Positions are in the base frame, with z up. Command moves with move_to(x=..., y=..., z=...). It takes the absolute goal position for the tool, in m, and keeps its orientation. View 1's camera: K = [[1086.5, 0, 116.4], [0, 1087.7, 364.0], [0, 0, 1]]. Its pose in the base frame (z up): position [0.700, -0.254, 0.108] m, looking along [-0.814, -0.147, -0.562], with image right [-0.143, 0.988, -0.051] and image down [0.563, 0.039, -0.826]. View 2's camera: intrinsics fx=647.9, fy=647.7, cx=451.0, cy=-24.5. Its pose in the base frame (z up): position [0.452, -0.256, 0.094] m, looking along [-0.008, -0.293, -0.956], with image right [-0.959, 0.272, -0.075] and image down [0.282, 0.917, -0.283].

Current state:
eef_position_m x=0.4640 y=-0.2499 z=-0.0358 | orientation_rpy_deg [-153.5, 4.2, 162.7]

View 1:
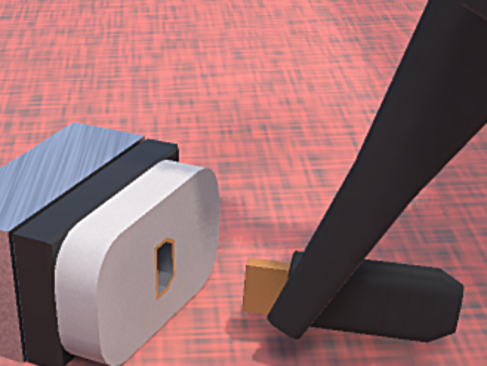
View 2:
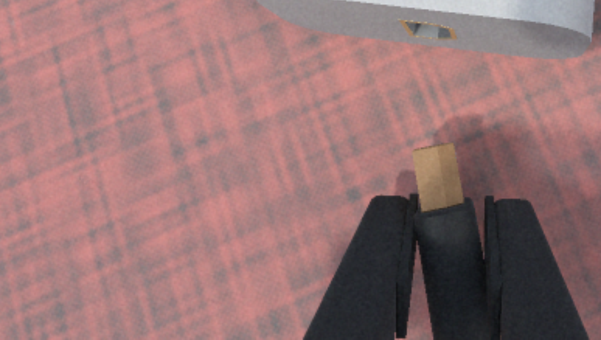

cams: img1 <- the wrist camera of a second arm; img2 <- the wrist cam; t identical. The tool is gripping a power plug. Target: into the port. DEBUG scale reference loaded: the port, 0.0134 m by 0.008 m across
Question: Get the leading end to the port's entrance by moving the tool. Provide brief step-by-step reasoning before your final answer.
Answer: Now at x=0.4640 y=-0.2499 z=-0.0358
Move by x=-0.0051 y=-0.0208 z=0.0010
x: 0.4640 - 0.0051 = 0.4589
y: -0.2499 - 0.0208 = -0.2707
z: -0.0358 + 0.0010 = -0.0348
Answer: move_to(x=0.4589, y=-0.2707, z=-0.0348)
